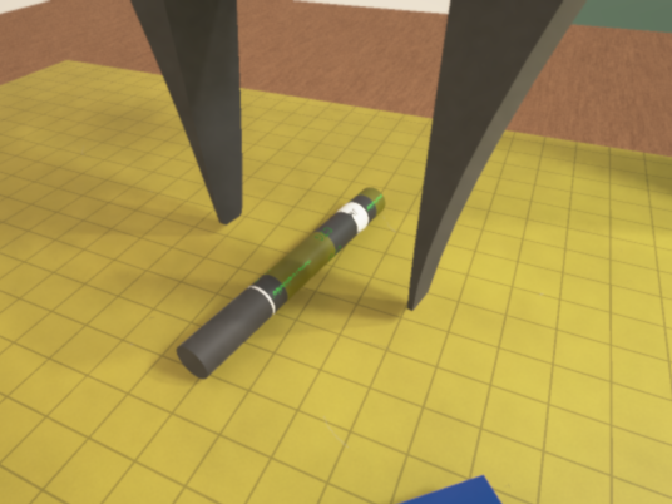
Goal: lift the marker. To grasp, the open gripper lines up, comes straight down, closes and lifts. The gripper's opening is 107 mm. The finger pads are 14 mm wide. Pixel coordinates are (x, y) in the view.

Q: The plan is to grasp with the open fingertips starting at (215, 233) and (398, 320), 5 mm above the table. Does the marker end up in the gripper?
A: Yes
